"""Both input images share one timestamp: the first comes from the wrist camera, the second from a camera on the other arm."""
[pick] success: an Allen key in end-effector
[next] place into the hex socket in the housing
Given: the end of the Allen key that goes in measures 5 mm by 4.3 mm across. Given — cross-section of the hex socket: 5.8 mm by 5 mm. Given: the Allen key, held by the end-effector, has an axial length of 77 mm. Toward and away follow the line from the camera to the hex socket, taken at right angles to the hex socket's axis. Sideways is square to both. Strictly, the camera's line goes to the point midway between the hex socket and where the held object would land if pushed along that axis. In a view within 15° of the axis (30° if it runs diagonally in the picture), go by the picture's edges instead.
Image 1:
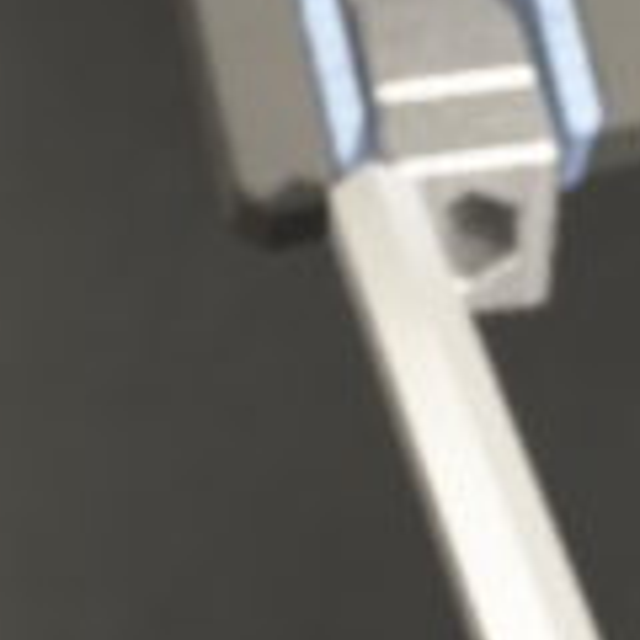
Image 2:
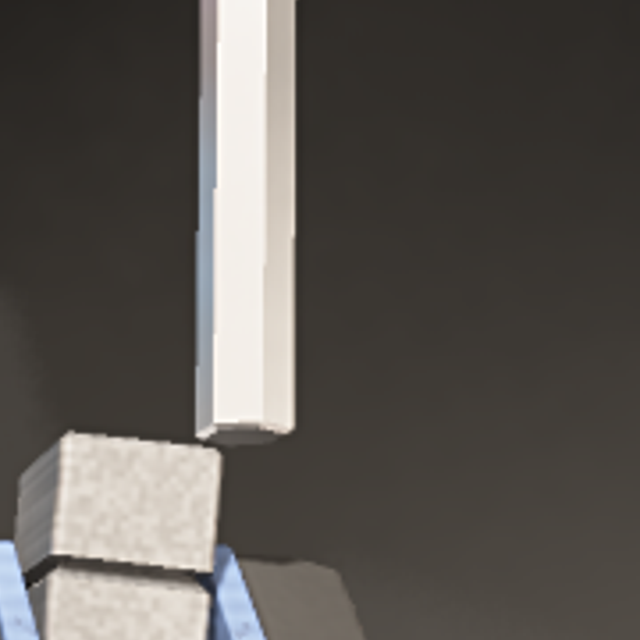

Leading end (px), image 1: (369, 201)
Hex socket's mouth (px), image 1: (470, 240)
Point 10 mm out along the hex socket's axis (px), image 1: (497, 346)
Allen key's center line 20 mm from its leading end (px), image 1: (449, 415)
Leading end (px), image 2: (243, 436)
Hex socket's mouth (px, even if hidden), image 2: (118, 460)
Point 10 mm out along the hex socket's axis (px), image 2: (133, 293)
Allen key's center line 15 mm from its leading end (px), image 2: (246, 176)
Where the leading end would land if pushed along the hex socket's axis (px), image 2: (241, 455)
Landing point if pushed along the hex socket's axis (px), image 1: (367, 190)
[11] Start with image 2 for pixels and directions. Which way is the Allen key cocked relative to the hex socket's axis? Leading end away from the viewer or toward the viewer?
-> Away
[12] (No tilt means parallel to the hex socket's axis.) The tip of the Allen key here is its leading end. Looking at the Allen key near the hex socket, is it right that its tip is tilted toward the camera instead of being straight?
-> No
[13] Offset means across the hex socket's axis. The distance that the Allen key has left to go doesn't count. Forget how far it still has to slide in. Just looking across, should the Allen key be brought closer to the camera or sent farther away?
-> farther away
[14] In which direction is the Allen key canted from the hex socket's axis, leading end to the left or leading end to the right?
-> Right
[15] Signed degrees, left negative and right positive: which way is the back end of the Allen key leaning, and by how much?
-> -3.7°
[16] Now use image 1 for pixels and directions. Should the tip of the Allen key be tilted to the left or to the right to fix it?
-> The tip should be tilted to the right.
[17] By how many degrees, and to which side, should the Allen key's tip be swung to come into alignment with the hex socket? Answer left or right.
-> 4.3 degrees, right
